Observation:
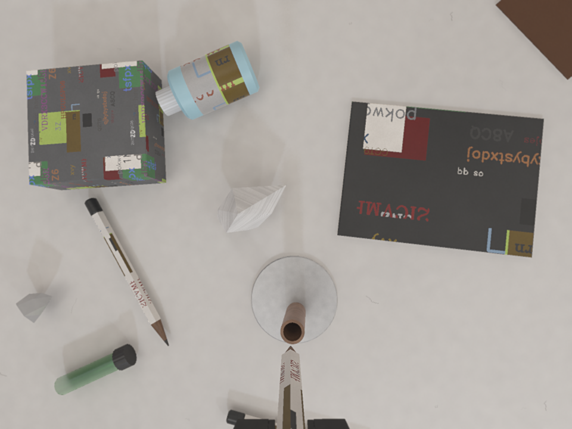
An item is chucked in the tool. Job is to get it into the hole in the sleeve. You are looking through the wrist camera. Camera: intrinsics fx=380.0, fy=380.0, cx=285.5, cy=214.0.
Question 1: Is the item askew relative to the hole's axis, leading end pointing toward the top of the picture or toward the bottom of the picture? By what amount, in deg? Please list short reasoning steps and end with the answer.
Leading end at (290,346)
50 mm back along its center line: (290,389)
If it were straight, that would be at (283,391)
The difference has a component of 1.2 px toward the top of the picture
At about 3.04 px/mm, that's 1.2 / 3.04 = 0.4 mm
Its tail end leans asin(0.4 / 50) = 0° that way
So: 0°
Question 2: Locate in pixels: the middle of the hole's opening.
(292,331)
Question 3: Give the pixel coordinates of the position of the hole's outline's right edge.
(301,332)
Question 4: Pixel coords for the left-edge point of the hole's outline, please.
(283,331)
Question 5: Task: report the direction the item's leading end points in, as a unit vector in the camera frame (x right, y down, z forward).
[0.01, 0.06, 1.00]
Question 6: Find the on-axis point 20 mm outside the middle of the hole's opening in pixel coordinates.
(290,342)
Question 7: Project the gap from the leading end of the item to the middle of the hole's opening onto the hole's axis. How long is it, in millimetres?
Hard to tell from nearly end-on: probably 24 to 46 mm. A look from the side would settle it.
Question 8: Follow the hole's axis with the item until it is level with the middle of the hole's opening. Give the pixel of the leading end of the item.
(293,331)
